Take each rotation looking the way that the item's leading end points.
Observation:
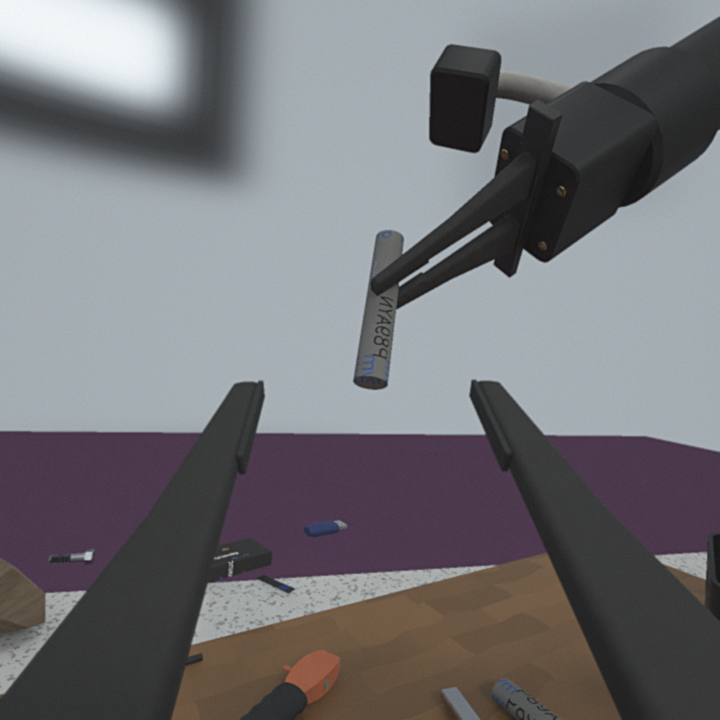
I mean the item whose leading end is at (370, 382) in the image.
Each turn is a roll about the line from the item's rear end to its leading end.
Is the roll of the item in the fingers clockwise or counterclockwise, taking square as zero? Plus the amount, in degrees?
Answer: 5° counterclockwise
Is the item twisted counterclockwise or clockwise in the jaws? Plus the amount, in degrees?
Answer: 5° counterclockwise
